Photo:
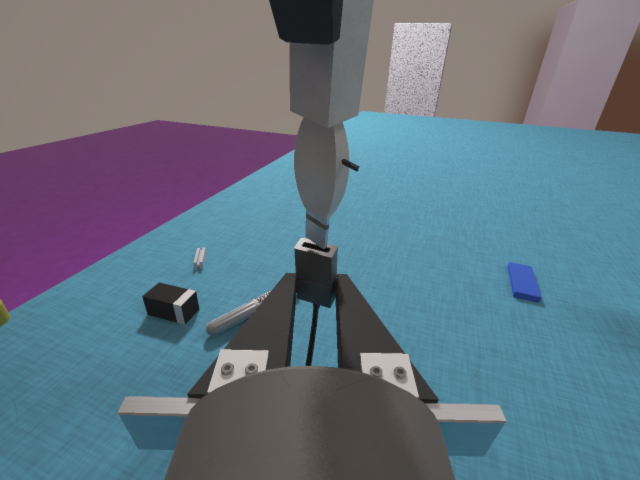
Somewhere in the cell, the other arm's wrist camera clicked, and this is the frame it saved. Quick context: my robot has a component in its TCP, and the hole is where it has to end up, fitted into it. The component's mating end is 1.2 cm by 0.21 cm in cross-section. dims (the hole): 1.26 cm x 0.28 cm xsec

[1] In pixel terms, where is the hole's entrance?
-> (316, 247)
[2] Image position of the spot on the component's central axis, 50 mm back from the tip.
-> (322, 139)
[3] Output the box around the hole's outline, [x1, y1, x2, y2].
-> [302, 242, 329, 252]
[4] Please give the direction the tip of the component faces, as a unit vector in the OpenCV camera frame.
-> [-0.05, 0.73, 0.68]
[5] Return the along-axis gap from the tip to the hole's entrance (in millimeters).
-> 3.2 mm
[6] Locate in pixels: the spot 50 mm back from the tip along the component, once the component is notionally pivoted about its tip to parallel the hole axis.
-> (315, 133)
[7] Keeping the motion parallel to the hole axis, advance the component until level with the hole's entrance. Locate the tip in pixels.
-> (315, 247)
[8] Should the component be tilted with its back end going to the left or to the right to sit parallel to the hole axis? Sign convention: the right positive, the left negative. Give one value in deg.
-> -3
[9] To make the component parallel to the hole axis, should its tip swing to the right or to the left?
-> Right
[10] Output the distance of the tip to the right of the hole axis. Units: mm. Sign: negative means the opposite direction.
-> 0.0
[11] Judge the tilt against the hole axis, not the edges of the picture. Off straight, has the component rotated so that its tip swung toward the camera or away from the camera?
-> Away from the camera
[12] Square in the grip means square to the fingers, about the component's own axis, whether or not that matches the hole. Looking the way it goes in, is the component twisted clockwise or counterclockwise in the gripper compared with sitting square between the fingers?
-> It's twisted clockwise in the gripper.
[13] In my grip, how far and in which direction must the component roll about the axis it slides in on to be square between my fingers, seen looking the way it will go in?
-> 21° counterclockwise
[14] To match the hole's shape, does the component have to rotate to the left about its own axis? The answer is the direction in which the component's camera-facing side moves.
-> No
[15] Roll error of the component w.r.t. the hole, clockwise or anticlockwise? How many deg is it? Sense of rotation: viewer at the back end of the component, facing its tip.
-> Clockwise, 22°
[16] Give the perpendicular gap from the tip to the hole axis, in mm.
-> 0.1 mm
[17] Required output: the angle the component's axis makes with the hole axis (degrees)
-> 6°
